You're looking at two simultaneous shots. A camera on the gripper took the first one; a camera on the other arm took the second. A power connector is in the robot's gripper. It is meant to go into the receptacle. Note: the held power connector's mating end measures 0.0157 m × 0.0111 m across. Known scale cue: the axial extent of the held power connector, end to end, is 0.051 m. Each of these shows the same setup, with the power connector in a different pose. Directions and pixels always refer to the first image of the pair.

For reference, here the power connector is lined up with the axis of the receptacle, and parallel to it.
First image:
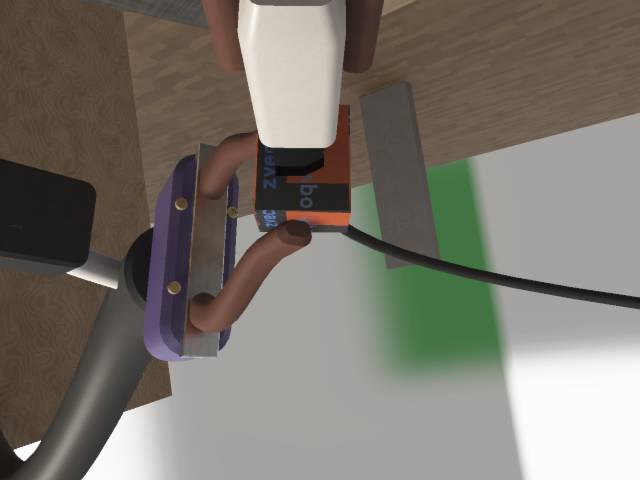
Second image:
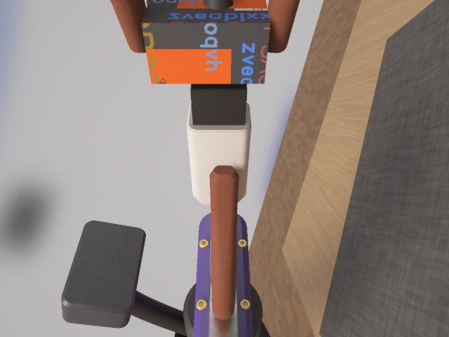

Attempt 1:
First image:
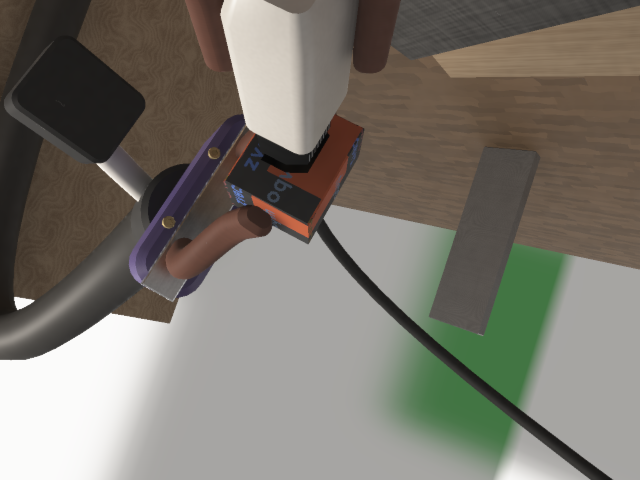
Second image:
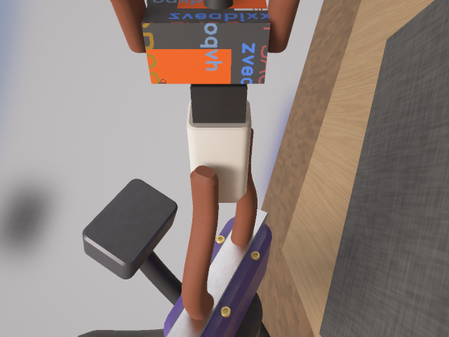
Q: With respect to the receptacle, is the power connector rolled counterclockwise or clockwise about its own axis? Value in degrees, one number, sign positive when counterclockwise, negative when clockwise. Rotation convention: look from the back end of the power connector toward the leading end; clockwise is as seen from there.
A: 0
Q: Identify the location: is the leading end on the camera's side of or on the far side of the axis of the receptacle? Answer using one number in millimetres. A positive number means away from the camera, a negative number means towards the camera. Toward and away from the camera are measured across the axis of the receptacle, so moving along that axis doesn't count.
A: -0.1
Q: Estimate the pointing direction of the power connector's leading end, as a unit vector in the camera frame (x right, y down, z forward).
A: [-0.01, 0.28, 0.96]

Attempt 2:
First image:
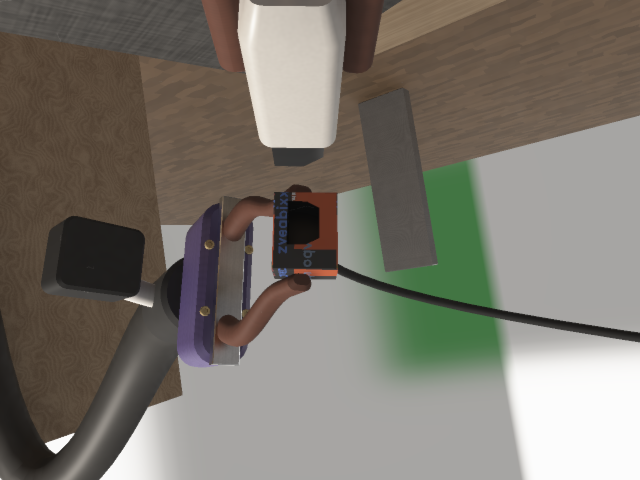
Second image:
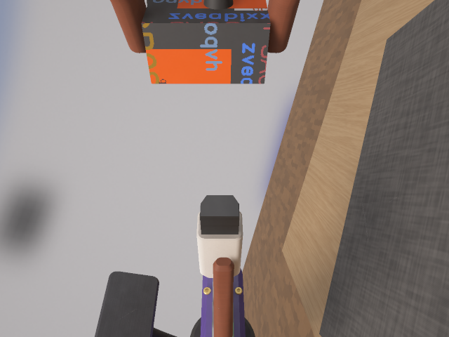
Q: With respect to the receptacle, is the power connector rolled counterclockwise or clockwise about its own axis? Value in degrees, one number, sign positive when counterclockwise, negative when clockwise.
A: 0
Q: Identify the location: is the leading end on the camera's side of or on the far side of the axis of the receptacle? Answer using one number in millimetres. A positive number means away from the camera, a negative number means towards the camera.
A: 0.0
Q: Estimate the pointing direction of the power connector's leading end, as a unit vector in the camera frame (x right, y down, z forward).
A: [-0.01, 0.28, 0.96]

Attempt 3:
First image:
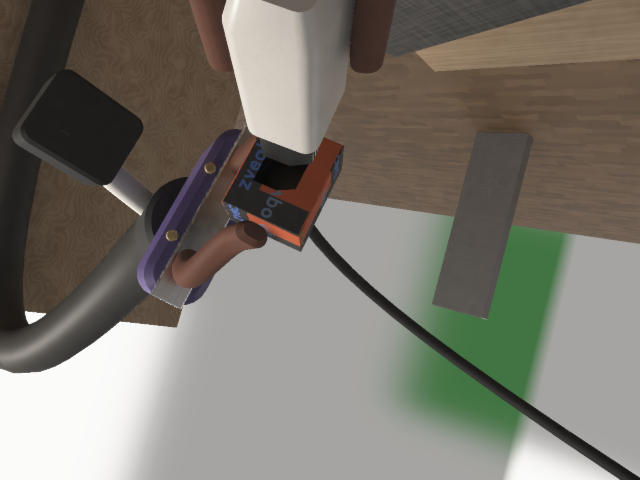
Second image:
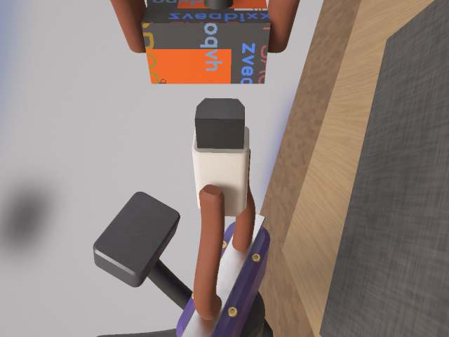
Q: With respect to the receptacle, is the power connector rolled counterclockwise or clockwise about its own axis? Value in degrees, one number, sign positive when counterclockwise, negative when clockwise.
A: +3
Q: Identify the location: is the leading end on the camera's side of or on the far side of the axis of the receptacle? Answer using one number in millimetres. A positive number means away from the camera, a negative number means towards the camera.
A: -2.1
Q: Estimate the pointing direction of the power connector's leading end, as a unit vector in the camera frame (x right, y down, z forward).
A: [-0.01, 0.28, 0.96]
